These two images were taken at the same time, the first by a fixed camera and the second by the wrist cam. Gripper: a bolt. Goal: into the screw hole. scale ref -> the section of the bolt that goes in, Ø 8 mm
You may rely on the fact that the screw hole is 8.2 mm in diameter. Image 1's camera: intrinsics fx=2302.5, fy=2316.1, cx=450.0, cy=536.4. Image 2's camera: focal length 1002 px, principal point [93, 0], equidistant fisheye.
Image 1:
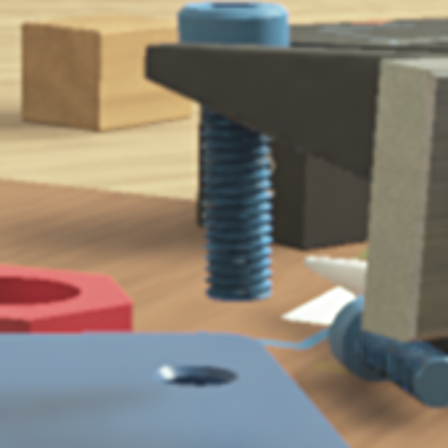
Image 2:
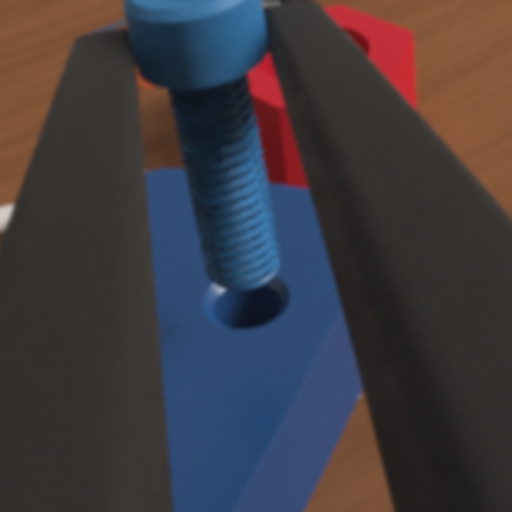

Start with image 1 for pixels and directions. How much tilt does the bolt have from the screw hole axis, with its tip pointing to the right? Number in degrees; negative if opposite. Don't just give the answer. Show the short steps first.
Tip at [238, 295]
30 mm back along its center line: [232, 30]
If it were straight, that would be at [245, 30]
The difference has a component of 12.1 px to the left
At about 8.98 px/mm, that's 12.1 / 8.98 = 1.3 mm
Its upper end leans asin(1.3 / 30) = 2° that way, so its tip points to the right
=> 2
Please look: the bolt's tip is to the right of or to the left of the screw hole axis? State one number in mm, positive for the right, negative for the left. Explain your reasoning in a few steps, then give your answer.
Tip at [238, 295], screw hole at [195, 375]
Gap along the axis ≈ 11.0 mm
Pushed straight in, it lands at [236, 388]
Its miss has a component of 40.8 px to the right
Scale that way ≈ 8.49 px/mm
Offset = 40.8 / 8.49 = 4.8 mm
=> 4.8
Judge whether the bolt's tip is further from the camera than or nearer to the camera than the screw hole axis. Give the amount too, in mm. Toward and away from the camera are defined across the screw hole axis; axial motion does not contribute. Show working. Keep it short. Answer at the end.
Image 1: tip at [238, 295], screw hole at [195, 375]
Image 2: tip at [243, 268], screw hole at [246, 299]
Let g be the gap along the axis, d the offset away from image 1's camera, and s the offset to the right in image 1
s ≈ 4.8 mm
In image 1 it looks 9.3 mm out along the axis: 0.97 g + 0.24 d = 9.3
In image 2 it looks 0.1 mm across the axis (right is positive): 0.64 d + 0.77 s = 0.1
Solving: g = 11.0 mm, d = -5.6 mm
=> 5.6 mm nearer
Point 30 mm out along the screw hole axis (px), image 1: [200, 121]
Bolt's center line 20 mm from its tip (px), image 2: [212, 105]
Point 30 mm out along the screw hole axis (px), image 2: [214, 79]
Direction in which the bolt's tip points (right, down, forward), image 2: [0.22, 0.90, 0.37]
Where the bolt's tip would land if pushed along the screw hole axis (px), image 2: [253, 342]
